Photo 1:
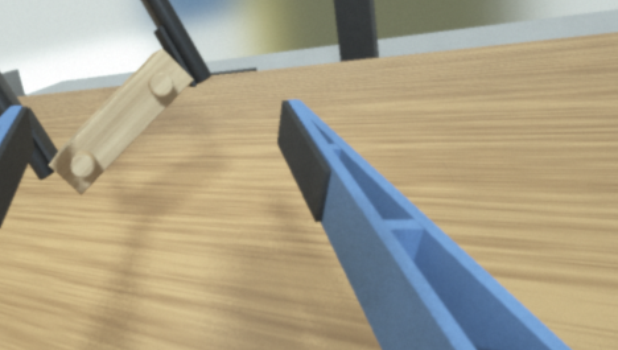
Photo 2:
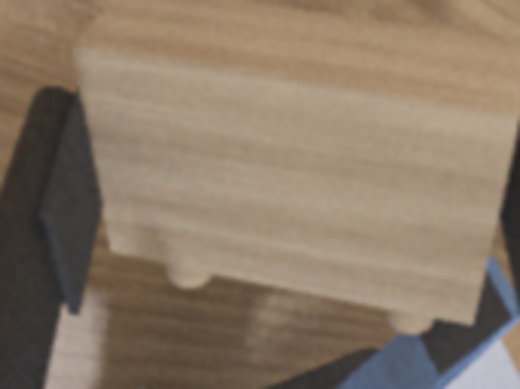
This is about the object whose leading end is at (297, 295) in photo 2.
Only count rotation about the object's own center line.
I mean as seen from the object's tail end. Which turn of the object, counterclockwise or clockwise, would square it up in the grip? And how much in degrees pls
Counterclockwise, 14°
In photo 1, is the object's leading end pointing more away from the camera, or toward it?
Toward
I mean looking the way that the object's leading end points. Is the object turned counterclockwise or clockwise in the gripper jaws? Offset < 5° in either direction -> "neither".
Clockwise
